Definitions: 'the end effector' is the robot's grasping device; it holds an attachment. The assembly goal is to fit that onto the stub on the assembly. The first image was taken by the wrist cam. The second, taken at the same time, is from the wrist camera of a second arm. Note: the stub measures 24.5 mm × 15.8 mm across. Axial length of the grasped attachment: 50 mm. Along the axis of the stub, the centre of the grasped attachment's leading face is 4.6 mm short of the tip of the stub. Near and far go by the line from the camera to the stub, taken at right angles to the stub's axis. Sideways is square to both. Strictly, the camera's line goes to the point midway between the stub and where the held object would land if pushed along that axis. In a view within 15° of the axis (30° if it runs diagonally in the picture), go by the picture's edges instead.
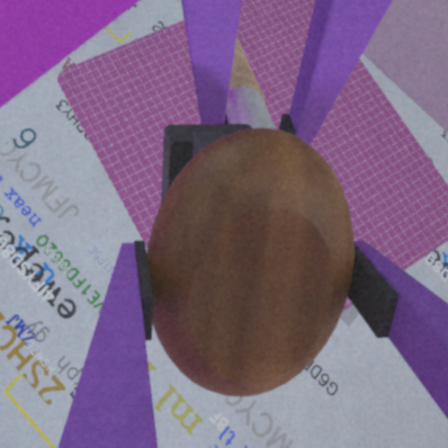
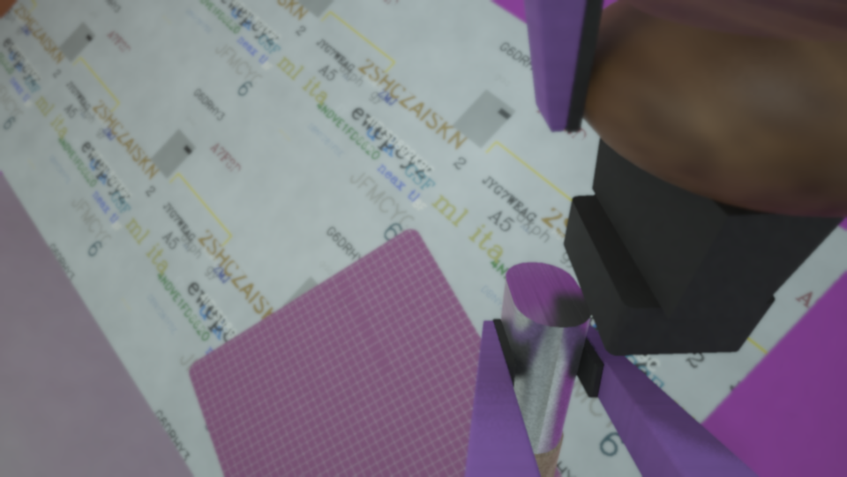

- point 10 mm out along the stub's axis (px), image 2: (552, 250)
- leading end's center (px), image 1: (204, 179)
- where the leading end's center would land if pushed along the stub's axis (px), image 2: (632, 306)
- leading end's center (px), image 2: (637, 288)
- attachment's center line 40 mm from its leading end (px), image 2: (716, 84)
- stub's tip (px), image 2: (545, 290)
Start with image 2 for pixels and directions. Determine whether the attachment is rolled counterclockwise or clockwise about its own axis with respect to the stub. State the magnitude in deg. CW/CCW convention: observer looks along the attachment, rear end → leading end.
clockwise, 1°
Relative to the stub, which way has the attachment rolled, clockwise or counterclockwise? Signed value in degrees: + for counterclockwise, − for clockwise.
-1
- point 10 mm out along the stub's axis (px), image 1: (268, 211)
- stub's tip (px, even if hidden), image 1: (260, 187)
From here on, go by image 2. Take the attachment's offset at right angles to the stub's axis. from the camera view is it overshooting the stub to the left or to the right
to the right
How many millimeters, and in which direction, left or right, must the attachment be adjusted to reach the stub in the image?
17.0 mm, left
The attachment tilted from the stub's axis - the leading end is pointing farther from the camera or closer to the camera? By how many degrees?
farther, 12°
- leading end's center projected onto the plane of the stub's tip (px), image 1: (202, 169)
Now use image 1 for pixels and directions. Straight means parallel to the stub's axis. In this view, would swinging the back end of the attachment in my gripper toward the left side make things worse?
No
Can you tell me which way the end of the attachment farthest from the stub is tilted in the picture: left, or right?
Right
